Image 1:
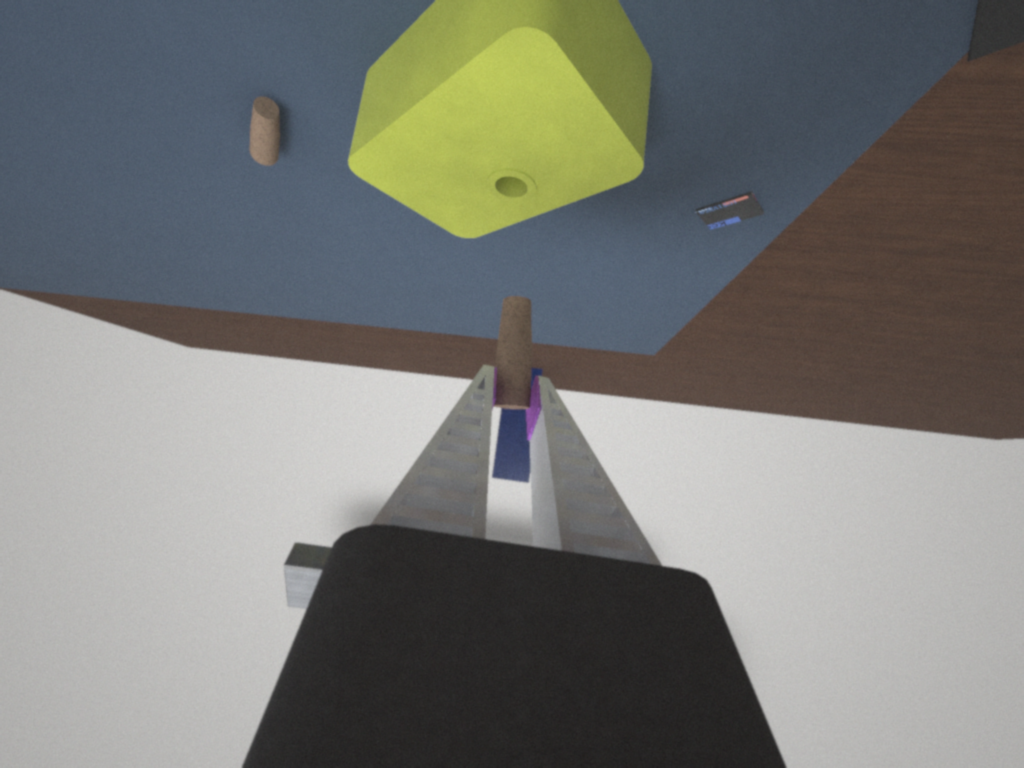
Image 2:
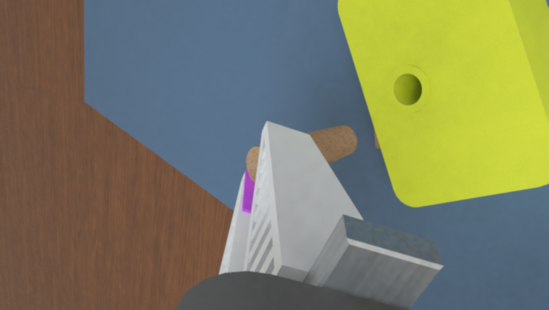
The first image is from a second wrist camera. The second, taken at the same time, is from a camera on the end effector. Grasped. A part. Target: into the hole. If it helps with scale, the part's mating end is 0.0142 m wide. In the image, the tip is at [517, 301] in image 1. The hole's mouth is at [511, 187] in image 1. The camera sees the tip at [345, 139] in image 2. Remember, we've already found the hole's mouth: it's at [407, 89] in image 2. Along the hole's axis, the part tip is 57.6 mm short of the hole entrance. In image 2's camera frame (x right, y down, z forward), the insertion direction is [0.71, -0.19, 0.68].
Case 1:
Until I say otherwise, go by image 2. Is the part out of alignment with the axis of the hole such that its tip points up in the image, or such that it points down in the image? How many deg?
Up, 3 degrees
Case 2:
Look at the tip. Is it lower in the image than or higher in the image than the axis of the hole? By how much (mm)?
Lower, 15 mm
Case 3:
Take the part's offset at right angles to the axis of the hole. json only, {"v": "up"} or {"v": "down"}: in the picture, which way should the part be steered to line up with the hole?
{"v": "up"}
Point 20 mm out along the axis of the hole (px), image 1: [505, 227]
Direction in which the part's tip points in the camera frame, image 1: [0.06, -0.99, 0.14]
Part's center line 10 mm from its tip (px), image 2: [327, 145]
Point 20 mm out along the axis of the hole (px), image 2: [383, 94]
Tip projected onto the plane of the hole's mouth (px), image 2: [420, 118]
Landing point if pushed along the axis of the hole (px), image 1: [534, 173]
